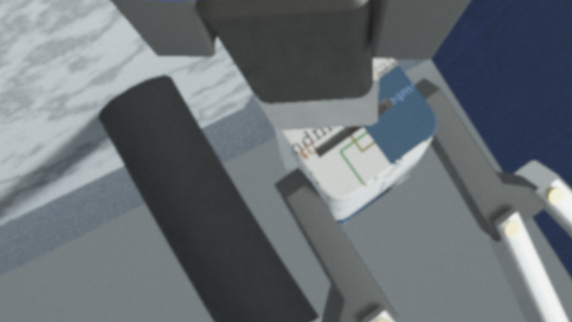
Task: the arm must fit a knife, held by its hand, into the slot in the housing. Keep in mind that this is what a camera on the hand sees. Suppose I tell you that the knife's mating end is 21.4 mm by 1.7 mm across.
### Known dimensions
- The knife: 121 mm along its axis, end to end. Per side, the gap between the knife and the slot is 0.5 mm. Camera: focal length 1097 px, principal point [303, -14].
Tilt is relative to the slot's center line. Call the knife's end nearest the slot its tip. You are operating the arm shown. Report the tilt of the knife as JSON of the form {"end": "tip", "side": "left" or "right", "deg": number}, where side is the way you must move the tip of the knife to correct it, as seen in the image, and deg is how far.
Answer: {"end": "tip", "side": "left", "deg": 3}
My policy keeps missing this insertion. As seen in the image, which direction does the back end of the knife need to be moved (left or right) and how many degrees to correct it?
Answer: Right, 3 degrees
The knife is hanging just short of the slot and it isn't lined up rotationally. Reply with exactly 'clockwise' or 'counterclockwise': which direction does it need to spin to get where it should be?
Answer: counterclockwise
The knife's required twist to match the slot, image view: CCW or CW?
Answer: CCW
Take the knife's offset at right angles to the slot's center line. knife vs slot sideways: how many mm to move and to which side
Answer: 6.8 mm, right
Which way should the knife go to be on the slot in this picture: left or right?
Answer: right
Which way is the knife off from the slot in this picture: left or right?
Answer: left
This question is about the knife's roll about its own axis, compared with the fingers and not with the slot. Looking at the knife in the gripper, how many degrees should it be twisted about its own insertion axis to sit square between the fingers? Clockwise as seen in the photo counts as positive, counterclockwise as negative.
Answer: 4°
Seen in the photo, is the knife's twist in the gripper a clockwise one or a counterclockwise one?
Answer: It's a counterclockwise twist.
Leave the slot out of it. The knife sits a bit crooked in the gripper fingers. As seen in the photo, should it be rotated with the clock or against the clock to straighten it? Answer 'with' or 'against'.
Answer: with
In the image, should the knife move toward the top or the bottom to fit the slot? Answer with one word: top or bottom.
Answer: top
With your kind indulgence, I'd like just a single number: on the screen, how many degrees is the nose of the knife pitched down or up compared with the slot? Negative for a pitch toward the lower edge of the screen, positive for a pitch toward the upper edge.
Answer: +2°
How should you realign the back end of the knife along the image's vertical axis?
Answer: Tilt it up
